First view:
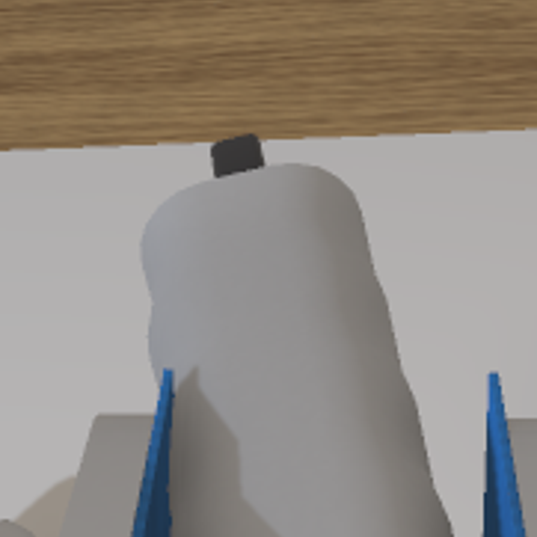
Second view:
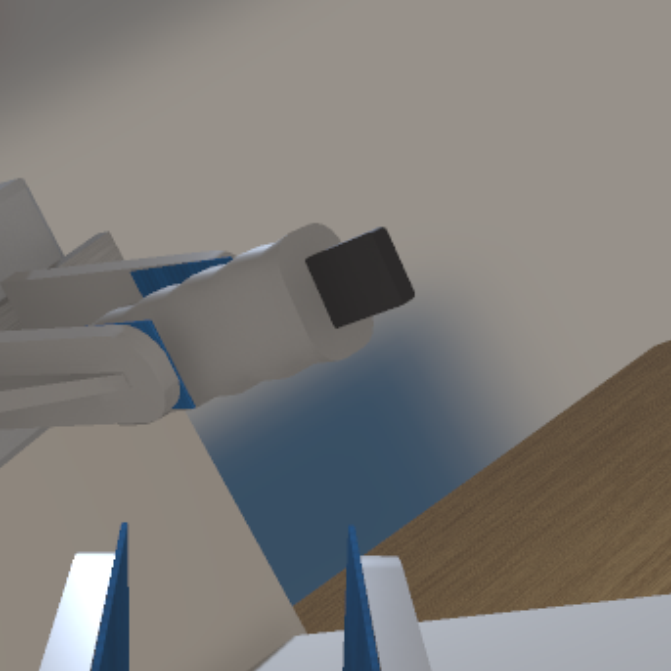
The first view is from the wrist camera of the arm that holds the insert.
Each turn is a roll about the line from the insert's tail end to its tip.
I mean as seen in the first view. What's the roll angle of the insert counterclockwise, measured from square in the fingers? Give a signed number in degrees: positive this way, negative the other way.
12
